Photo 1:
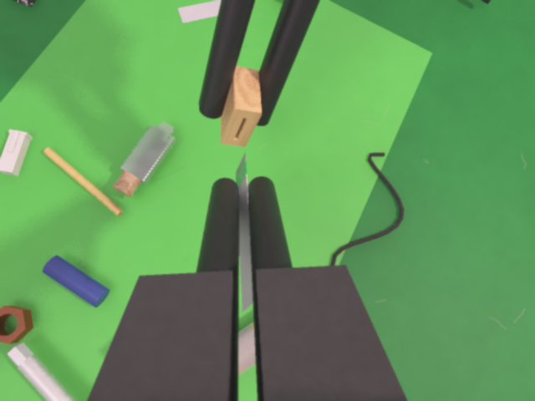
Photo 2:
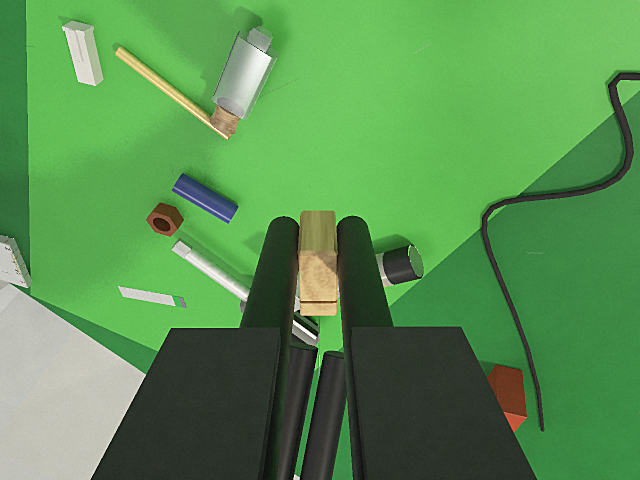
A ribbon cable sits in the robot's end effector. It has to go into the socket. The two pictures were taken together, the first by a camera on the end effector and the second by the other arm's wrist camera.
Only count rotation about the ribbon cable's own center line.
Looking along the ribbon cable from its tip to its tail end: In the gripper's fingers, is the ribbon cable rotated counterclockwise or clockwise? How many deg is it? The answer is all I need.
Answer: 18 degrees counterclockwise
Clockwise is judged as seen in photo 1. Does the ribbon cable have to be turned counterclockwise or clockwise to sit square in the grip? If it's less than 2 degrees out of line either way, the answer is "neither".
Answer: counterclockwise
